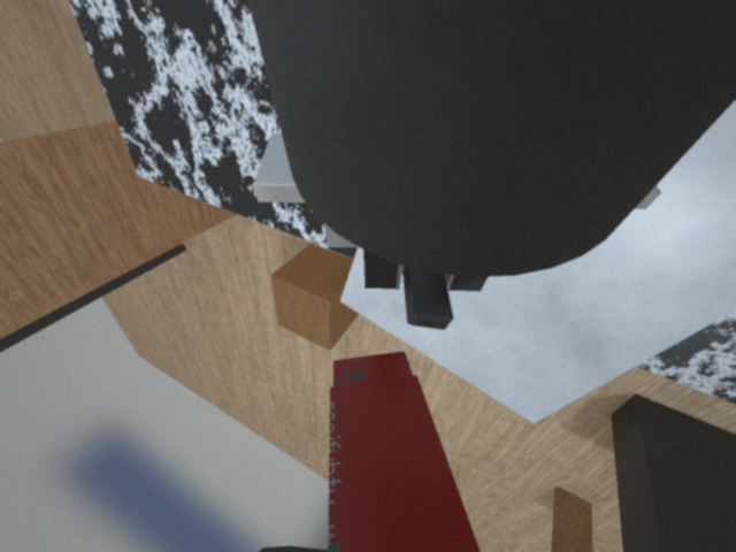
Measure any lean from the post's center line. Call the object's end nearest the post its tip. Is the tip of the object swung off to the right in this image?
No.

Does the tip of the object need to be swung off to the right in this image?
Yes.

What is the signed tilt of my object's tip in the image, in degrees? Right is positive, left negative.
-9°

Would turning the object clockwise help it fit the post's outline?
Yes.

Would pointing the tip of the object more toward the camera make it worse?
No

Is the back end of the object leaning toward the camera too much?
Yes

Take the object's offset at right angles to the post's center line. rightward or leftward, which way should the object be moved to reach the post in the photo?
rightward

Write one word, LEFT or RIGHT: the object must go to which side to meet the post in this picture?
RIGHT

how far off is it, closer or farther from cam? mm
farther, 6 mm

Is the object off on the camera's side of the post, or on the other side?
the other side
